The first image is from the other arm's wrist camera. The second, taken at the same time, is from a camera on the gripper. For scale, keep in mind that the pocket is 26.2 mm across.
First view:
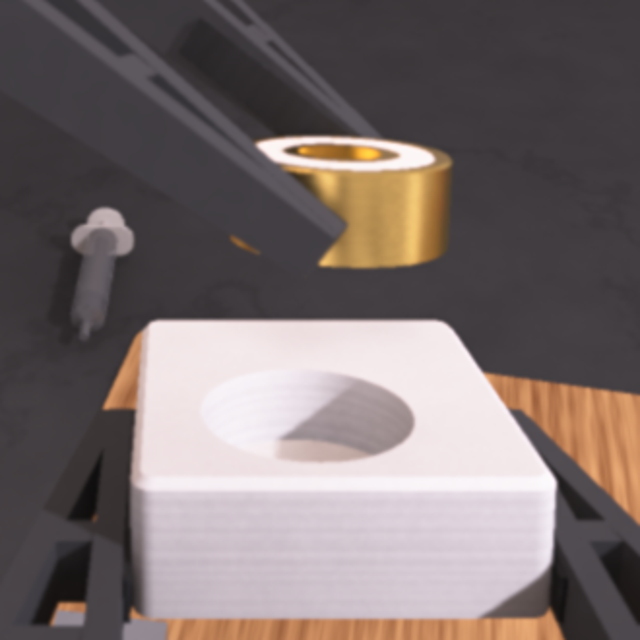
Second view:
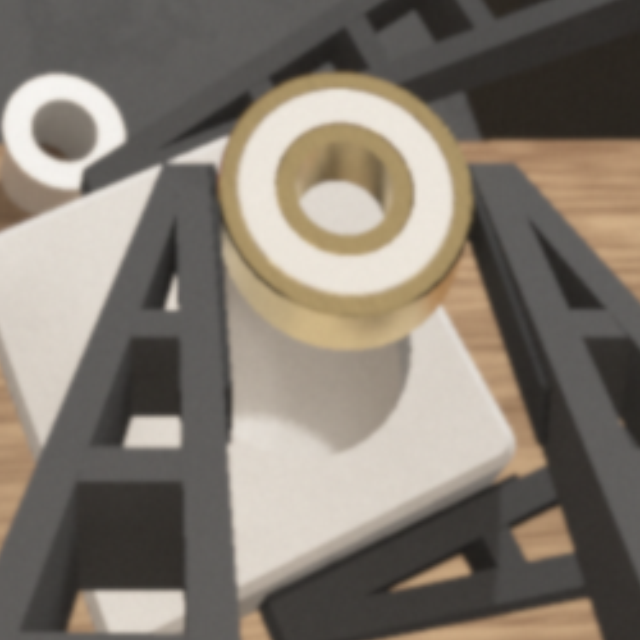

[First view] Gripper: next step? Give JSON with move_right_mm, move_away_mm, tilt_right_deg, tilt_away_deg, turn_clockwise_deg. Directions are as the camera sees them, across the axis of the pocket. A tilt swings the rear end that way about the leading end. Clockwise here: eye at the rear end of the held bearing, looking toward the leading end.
{"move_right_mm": -3.2, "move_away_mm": 4.0, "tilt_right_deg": -1, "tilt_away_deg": -2, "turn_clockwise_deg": 0}
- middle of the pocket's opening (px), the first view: (306, 411)
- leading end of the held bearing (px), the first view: (337, 237)
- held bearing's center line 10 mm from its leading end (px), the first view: (340, 152)
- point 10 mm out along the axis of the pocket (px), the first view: (308, 334)
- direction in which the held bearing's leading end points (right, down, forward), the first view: [-0.02, 0.99, 0.10]
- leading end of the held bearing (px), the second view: (339, 225)
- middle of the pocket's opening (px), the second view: (297, 335)
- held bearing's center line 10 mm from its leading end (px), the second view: (344, 187)
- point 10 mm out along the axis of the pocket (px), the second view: (303, 307)
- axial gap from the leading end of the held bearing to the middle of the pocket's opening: 0.023 m
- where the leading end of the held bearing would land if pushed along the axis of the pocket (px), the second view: (320, 299)
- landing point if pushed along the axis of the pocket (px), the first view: (333, 427)
